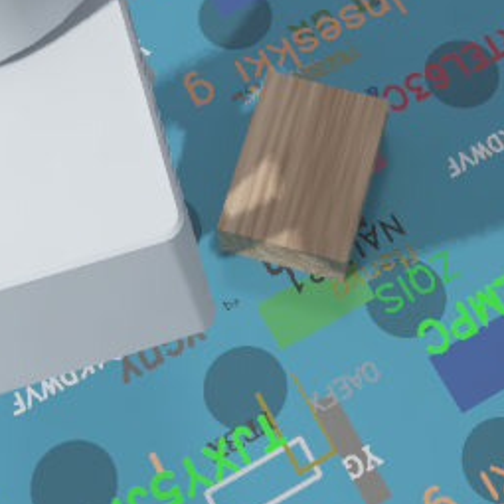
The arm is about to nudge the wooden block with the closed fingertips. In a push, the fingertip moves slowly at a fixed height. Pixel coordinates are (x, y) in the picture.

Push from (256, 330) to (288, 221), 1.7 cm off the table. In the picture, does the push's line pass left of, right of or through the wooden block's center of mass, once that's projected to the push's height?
Through it

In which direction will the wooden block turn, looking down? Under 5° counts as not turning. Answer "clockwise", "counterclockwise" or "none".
none
